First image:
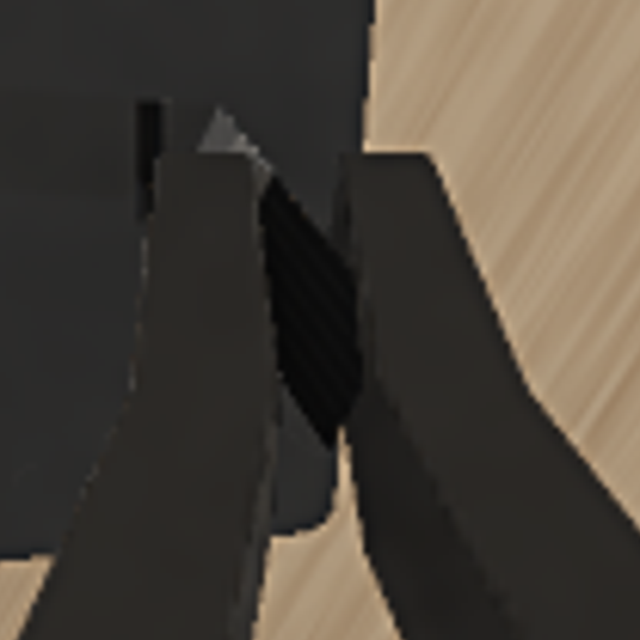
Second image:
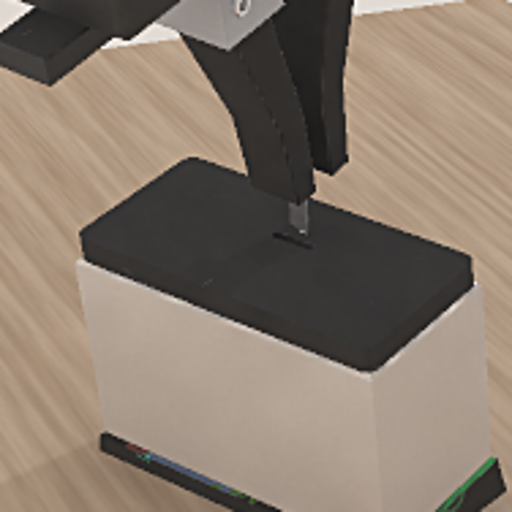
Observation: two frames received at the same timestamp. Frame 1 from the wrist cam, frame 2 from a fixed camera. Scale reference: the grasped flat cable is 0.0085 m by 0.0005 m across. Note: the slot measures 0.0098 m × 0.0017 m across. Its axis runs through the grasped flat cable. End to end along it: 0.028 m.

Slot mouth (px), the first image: (151,161)
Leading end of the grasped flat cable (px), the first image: (197,160)
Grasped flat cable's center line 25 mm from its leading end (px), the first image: (339,358)
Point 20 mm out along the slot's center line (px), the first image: (200,351)
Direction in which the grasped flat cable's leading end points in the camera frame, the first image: [-0.27, -0.33, 0.90]
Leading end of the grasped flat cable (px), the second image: (300,229)
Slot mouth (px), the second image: (293,240)
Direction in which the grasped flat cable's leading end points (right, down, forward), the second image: [0.04, 0.92, 0.40]
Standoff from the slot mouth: 0.0009 m
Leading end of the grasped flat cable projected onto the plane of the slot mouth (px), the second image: (300,232)
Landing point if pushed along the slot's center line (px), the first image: (195,153)
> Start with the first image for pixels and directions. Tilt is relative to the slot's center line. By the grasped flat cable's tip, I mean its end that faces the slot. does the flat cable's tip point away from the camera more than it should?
yes
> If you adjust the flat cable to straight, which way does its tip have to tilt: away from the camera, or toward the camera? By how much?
Toward the camera, 4 degrees
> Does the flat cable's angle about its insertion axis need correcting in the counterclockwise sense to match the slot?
Yes.
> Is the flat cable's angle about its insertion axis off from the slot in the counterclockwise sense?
No.
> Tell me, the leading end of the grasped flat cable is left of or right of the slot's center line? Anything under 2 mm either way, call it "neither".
Right
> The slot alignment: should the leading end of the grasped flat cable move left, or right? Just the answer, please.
Left
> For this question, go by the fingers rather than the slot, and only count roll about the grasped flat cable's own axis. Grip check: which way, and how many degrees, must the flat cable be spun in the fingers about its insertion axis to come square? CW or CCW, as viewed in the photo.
CCW 23°
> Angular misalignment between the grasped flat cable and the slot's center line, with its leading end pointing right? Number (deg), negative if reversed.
-11
